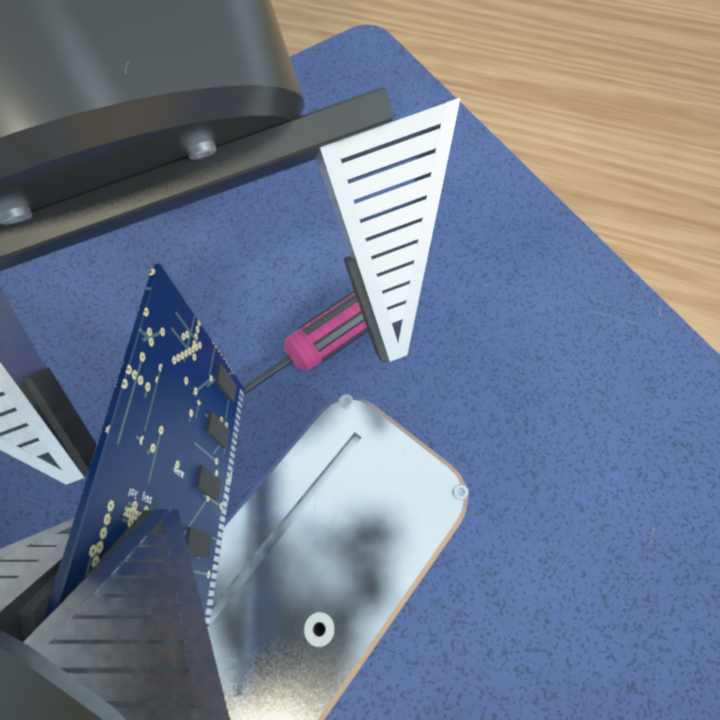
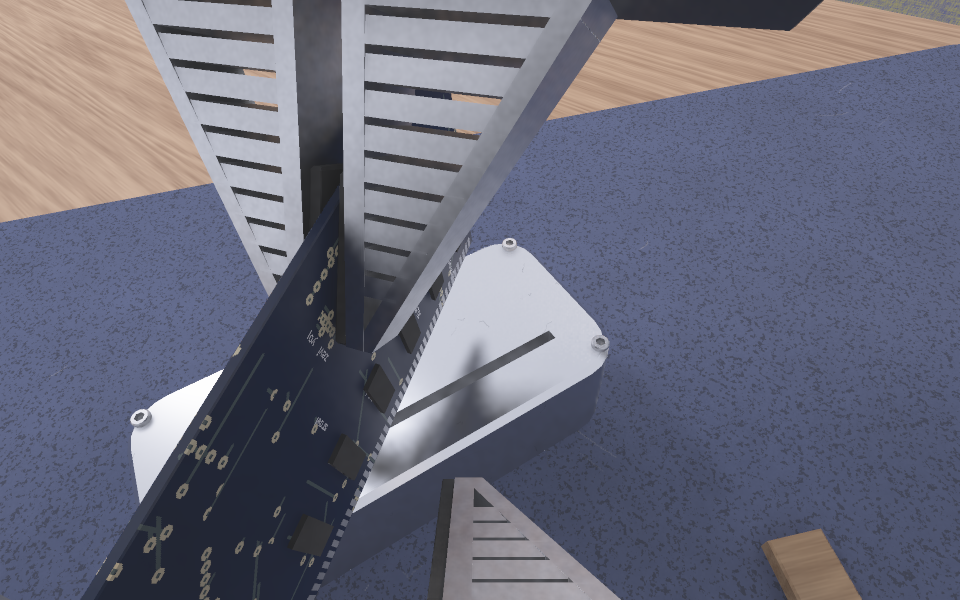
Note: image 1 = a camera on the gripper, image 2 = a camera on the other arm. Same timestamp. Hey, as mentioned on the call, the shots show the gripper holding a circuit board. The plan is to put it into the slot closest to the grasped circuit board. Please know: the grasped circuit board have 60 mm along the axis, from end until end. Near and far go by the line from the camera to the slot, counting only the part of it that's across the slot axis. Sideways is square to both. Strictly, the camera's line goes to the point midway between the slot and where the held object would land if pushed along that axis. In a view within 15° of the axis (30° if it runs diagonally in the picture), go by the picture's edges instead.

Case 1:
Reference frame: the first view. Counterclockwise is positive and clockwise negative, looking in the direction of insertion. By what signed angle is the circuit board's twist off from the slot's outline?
+39°
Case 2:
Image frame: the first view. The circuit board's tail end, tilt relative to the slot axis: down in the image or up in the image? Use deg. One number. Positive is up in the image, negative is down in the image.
9
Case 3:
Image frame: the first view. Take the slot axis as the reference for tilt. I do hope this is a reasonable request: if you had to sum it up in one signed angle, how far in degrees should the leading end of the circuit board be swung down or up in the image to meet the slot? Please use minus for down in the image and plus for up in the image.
+9°
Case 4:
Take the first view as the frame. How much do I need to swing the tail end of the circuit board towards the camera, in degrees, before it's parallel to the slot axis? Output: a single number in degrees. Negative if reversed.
1
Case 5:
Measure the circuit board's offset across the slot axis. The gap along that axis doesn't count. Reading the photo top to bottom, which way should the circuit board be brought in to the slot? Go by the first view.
Toward the bottom
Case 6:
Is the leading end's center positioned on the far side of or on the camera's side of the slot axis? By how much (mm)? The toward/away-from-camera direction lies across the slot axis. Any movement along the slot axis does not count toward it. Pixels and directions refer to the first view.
4.9 mm to the far side
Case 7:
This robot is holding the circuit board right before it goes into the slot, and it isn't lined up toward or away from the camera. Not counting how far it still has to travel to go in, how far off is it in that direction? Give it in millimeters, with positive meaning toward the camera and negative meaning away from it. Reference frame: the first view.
-4.9 mm
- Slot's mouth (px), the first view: (252, 564)
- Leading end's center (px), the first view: (217, 554)
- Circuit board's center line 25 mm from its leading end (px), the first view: (177, 542)
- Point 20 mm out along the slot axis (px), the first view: (232, 570)
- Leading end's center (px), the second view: (393, 410)
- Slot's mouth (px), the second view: (390, 421)
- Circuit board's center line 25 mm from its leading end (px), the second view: (365, 367)
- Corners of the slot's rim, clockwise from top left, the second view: (195, 520), (545, 332), (551, 339), (198, 532)
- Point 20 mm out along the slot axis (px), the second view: (373, 380)
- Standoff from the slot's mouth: 15.5 mm
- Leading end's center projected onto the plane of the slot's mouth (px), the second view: (405, 440)
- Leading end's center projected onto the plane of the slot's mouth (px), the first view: (233, 551)
